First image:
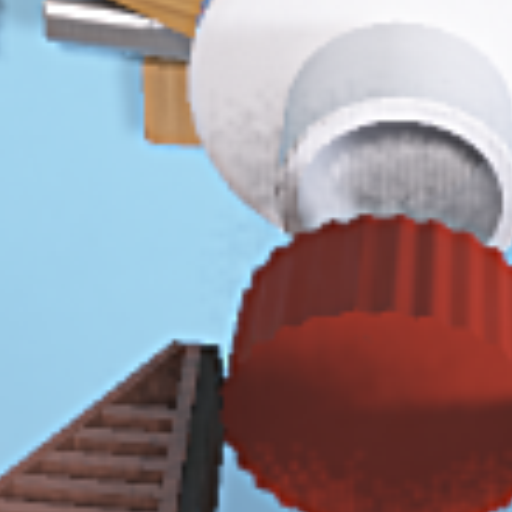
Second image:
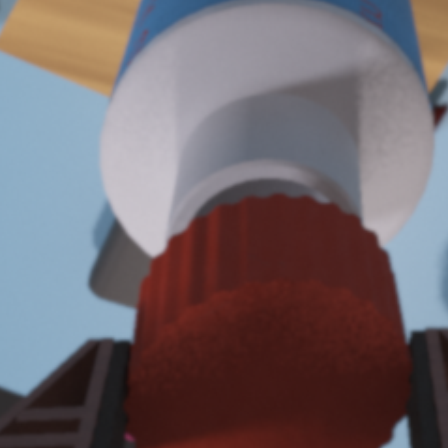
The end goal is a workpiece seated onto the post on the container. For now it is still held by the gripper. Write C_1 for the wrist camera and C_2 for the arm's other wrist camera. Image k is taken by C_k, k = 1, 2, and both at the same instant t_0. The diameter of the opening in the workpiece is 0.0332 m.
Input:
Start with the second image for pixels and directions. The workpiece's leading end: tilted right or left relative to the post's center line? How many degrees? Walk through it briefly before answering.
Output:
Leading end at [269, 303]
10 mm back along its center line: [270, 356]
If it were straight, that would be at [266, 356]
The difference has a component of 4.1 px right
At about 7.42 px/mm, that's 4.1 / 7.42 = 0.6 mm
Its tail end leans asin(0.6 / 10) = 3° that way, so its leading end points left
Answer: left, 3°
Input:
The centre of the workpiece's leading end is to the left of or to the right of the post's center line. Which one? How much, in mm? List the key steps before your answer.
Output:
Leading end at [269, 303], post at [265, 248]
Gap along the axis ≈ 19.0 mm
Pushed straight on, it lands at [272, 217]
Its miss has a component of 5.9 px right
Scale that way ≈ 6.24 px/mm
Offset = 5.9 / 6.24 = 0.9 mm
Answer: right, 0.9 mm
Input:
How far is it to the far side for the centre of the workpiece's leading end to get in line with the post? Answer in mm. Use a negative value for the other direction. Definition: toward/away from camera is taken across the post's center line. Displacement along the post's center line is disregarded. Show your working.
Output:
The second image: leading end at [269, 303], post at [265, 248]
The first image: leading end at [393, 333], post at [400, 204]
Let g be the gap along the axis, d the offset away from the second image's camera, and s the offset to the right in the second image
s ≈ 0.9 mm
In the second image it looks 7.4 mm out along the axis: 0.63 g + 0.78 d = 7.4
In the first image it looks 16.0 mm out along the axis: 0.6 g - 0.8 d - 0.02 s = 16.0
Solving: g = 18.9 mm, d = -5.8 mm
Answer: 5.8
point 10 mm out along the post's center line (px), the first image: [400, 251]
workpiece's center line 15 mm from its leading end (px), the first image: [386, 419]
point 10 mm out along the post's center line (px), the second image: [263, 292]
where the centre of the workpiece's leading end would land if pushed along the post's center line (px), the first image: [392, 239]
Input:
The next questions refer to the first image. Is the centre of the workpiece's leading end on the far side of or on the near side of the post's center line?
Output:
far side
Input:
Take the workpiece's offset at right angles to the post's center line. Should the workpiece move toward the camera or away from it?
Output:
toward
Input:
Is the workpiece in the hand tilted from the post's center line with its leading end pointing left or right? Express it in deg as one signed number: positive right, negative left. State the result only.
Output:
3
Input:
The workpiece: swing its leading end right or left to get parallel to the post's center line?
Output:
left
